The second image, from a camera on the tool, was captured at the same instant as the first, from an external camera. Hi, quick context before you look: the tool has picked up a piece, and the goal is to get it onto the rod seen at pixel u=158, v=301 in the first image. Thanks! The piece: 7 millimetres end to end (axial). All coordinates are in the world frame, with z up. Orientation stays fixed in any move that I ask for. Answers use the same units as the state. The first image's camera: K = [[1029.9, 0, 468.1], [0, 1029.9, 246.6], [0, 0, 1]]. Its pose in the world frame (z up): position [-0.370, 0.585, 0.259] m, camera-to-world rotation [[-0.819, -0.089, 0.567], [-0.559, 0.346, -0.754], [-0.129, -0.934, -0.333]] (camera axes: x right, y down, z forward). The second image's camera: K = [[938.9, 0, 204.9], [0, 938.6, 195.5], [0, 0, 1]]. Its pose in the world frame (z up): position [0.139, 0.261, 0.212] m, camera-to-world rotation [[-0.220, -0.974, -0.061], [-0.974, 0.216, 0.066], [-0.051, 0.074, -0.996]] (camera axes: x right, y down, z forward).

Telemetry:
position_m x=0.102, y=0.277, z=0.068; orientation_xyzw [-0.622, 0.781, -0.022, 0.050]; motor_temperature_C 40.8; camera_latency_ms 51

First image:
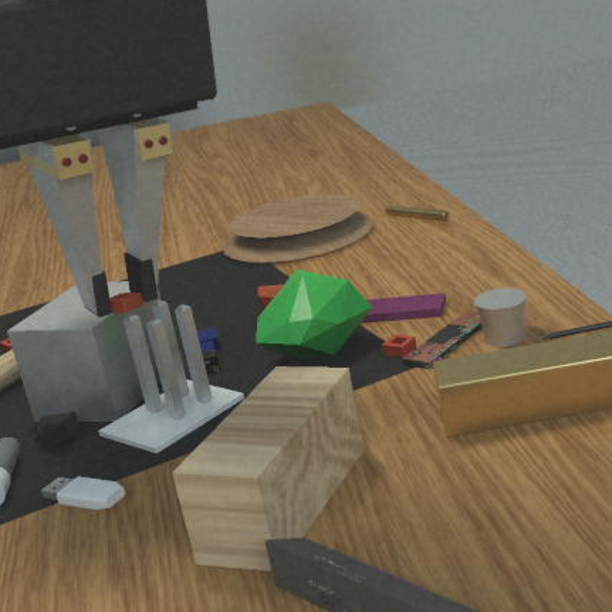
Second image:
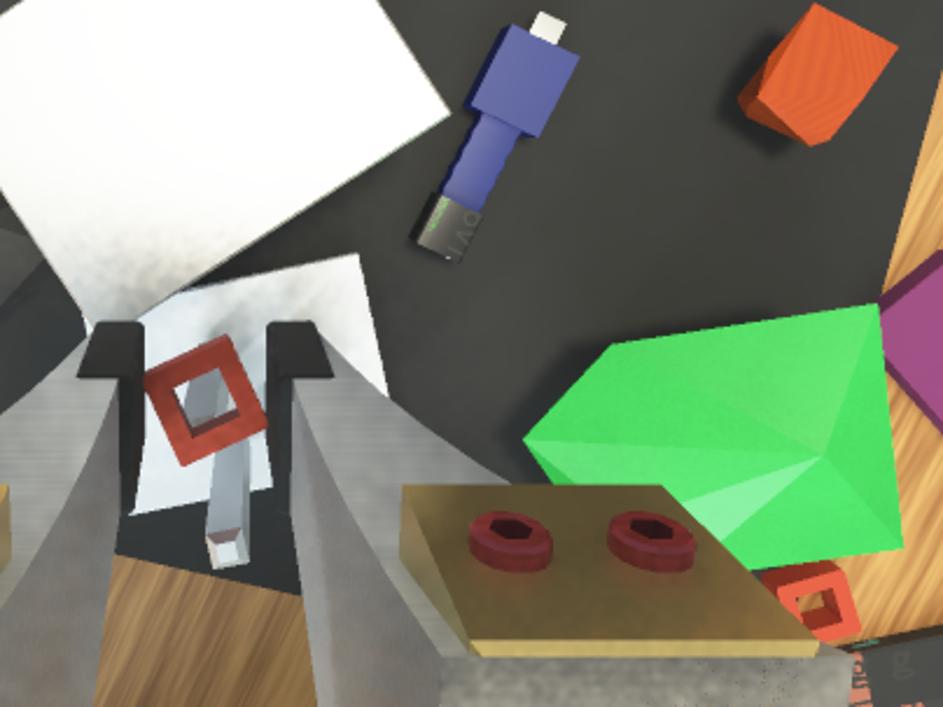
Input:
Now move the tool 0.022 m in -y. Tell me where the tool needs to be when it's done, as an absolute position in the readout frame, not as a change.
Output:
x=0.102, y=0.255, z=0.068
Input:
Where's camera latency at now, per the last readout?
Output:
51 ms
